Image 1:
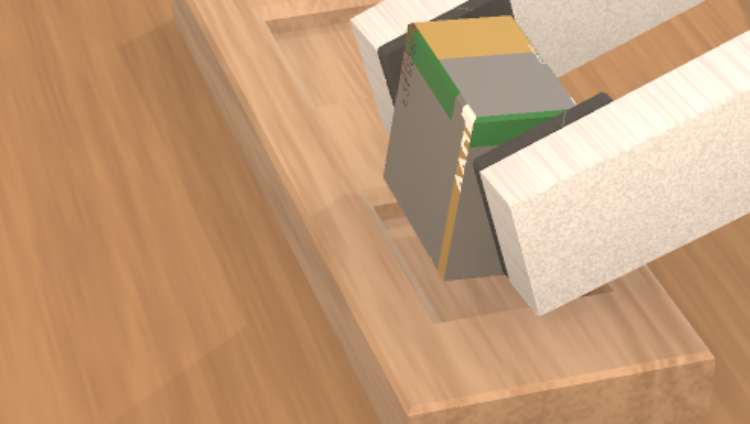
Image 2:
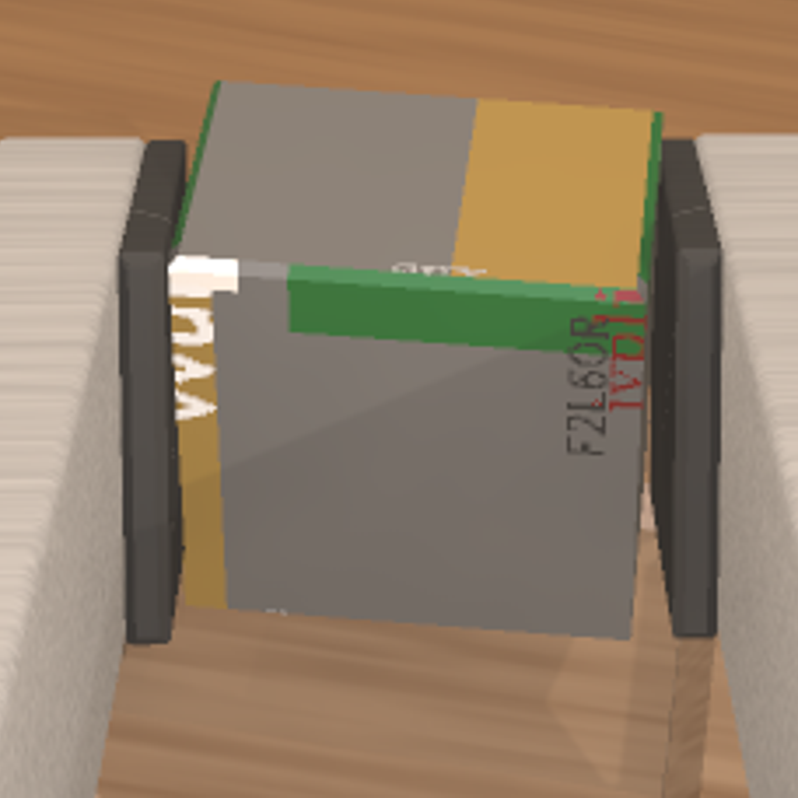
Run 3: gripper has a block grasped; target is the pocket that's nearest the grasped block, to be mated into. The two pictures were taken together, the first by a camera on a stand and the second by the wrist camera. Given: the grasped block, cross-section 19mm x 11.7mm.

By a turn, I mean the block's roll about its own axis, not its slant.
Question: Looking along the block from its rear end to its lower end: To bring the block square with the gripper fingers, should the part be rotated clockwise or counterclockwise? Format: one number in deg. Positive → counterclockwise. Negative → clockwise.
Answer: 7

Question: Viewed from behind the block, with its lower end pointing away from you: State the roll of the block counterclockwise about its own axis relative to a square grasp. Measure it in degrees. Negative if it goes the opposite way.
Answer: -7
